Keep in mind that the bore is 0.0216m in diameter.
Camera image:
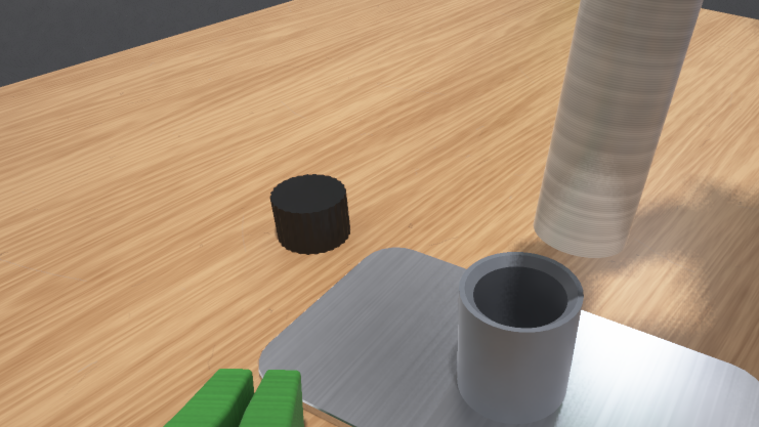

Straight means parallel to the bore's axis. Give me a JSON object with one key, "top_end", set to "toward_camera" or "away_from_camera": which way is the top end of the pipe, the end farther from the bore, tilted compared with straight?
{"top_end": "away_from_camera"}
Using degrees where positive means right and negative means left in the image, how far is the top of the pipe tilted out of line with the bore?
5°
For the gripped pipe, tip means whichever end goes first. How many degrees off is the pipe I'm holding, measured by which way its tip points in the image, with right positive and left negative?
-5°
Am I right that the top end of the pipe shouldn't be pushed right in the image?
Yes
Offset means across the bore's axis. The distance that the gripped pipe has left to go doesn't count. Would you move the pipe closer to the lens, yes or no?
Yes
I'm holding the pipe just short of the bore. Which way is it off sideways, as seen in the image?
Right.
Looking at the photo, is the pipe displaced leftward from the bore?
No
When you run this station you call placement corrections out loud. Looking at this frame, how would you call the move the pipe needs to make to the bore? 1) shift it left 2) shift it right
1
